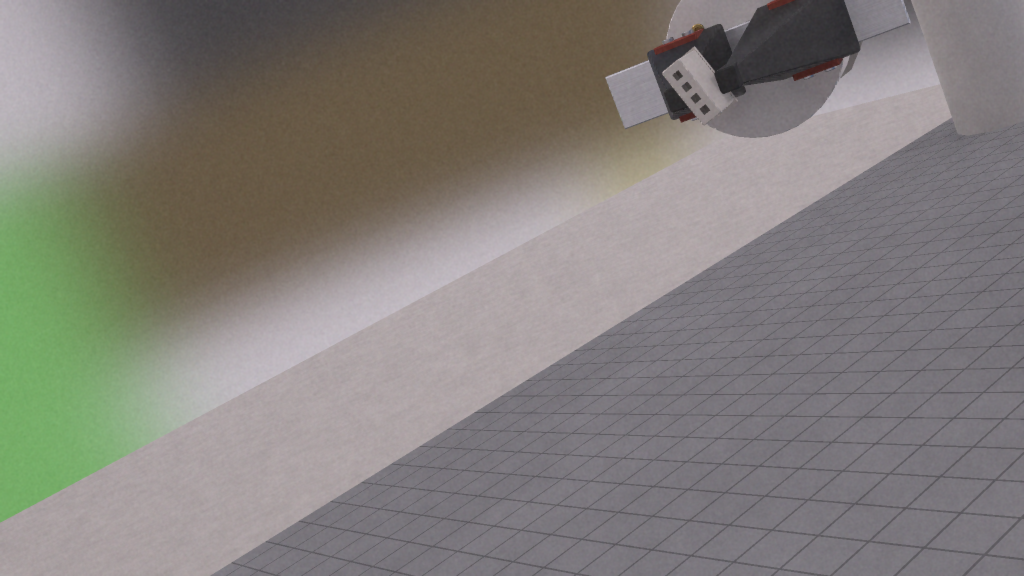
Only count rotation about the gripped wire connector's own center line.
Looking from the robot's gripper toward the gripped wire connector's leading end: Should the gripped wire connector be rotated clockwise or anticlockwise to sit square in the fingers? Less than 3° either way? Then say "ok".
Anticlockwise
